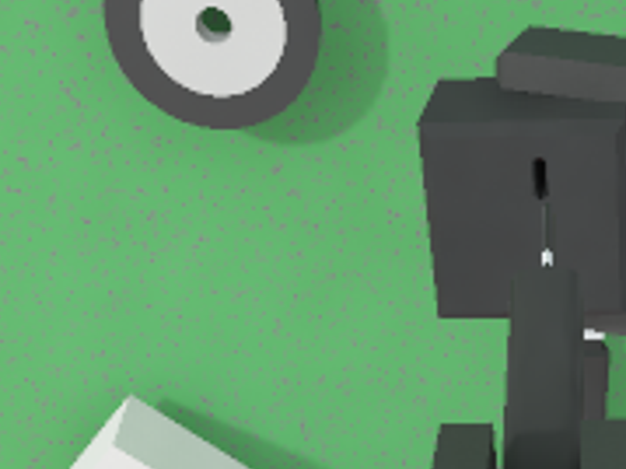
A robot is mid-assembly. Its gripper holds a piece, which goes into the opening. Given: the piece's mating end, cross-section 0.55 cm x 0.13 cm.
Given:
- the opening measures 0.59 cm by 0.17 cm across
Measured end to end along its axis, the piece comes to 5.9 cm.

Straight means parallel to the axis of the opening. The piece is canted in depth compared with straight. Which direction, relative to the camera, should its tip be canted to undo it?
Away from the camera

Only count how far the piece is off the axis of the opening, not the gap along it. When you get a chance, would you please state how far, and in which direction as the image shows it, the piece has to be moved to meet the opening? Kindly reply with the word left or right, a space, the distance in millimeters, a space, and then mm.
left 2.1 mm

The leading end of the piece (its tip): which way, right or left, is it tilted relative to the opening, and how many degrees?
Left, 5°

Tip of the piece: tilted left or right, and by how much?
Left by 5°
